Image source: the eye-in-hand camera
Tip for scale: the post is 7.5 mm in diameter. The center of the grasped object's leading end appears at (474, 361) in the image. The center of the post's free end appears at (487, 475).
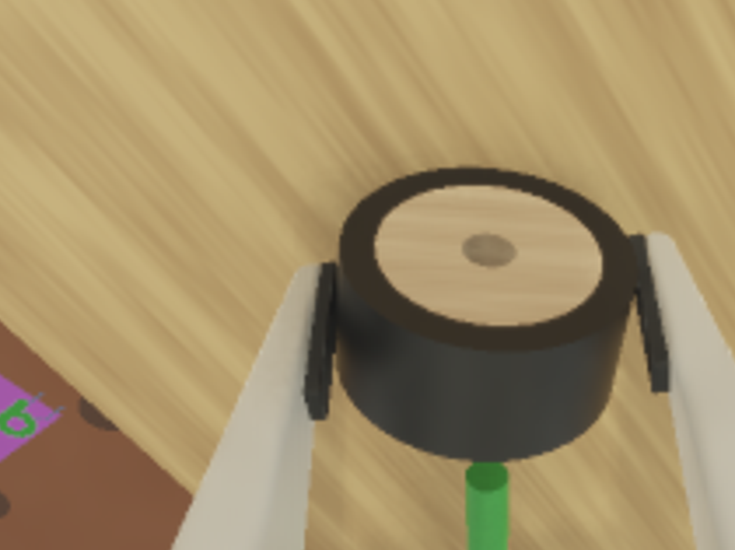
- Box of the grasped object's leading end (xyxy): [335, 273, 612, 466]
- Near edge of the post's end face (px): (487, 492)
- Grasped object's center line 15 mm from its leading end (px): (484, 287)
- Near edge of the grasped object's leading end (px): (475, 465)
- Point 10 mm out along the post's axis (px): (486, 434)
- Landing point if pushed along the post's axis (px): (476, 477)
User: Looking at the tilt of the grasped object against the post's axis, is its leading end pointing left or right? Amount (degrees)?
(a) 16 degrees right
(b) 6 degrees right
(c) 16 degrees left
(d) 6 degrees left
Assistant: d
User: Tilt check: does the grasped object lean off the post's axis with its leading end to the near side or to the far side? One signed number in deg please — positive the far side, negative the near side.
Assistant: 0
